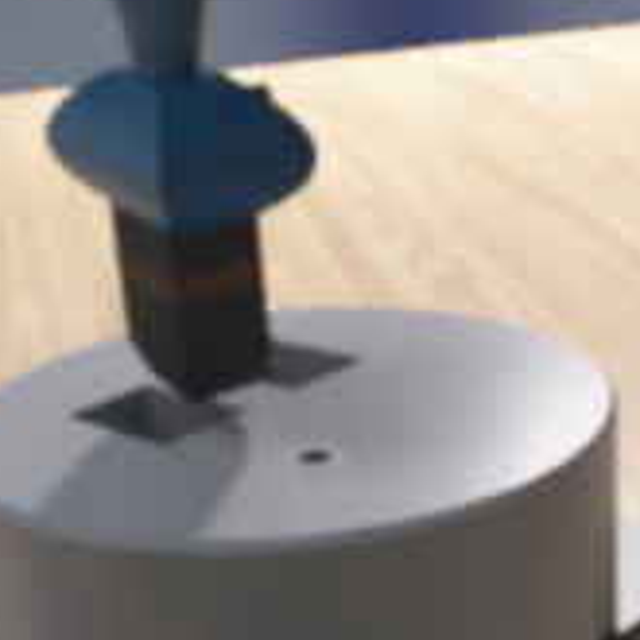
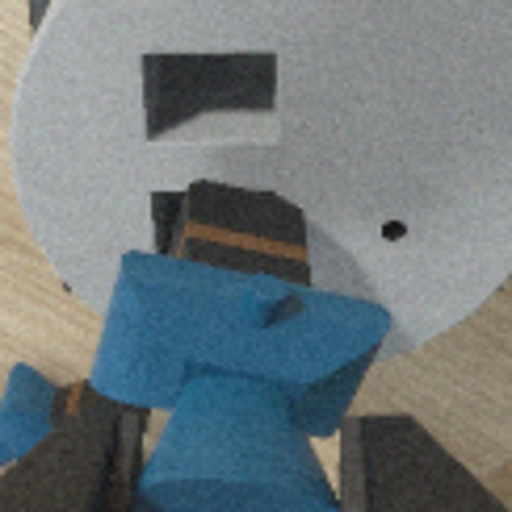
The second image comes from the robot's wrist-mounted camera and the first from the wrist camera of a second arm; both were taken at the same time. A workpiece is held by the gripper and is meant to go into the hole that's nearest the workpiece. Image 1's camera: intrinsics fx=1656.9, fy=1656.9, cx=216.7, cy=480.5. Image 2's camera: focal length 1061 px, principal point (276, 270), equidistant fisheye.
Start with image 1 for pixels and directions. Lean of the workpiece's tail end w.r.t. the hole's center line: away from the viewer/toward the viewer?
Toward
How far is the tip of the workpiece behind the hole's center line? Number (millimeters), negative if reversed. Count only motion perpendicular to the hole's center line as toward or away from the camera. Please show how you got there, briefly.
Image 1: tip at (202, 380), hole at (155, 413)
Image 2: tip at (234, 210), hole at (215, 231)
Let g be the gap along the axis, d the offset away from image 1's camera, and s the offset to the right in image 1
s ≈ 6.8 mm
In image 1 it looks 3.7 mm out along the axis: 0.94 g + 0.34 d - 0.01 s = 3.7
In image 2 it looks 2.8 mm across the axis (right is positive): -0.81 d + 0.58 s = 2.8
Solving: g = 3.5 mm, d = 1.4 mm
Answer: 1.4
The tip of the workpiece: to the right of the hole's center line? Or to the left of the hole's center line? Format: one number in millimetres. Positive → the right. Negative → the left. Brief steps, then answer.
Tip at (202, 380), hole at (155, 413)
Gap along the axis ≈ 3.5 mm
Pushed straight in, it lands at (204, 404)
Its miss has a component of 49.7 px to the right
Scale that way ≈ 7.31 px/mm
Offset = 49.7 / 7.31 = 6.8 mm
Answer: 6.8
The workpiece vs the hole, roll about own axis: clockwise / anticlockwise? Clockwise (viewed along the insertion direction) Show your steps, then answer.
Across its tip, its midline runs from (172, 389) to (232, 371)
Matched to the hole, that would run from (178, 391) to (226, 368)
So it's rolled about 17° clockwise
Answer: Clockwise
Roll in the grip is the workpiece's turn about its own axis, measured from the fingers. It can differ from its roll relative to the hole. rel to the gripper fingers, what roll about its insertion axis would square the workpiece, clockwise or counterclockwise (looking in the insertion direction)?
counterclockwise
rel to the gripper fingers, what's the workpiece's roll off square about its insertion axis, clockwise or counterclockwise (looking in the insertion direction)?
clockwise
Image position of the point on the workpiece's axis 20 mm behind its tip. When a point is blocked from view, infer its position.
(185, 239)
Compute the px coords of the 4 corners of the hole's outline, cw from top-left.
(67, 415), (147, 384), (246, 410), (164, 445)
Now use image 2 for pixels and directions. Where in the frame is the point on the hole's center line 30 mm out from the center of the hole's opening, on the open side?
(207, 345)
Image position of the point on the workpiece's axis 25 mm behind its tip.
(236, 312)
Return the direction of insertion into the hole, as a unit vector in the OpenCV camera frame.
[-0.01, -0.58, 0.82]
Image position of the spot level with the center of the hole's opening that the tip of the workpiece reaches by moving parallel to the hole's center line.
(234, 199)
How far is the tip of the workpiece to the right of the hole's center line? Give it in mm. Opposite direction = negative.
2.9
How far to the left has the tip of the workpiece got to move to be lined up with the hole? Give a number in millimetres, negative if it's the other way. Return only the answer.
2.9
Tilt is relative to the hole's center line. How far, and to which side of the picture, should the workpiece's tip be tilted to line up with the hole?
2° to the right
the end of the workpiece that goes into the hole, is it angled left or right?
left
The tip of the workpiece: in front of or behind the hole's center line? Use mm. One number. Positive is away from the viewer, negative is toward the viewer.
-6.3
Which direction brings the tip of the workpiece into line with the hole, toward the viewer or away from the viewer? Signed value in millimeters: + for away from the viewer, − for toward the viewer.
6.3
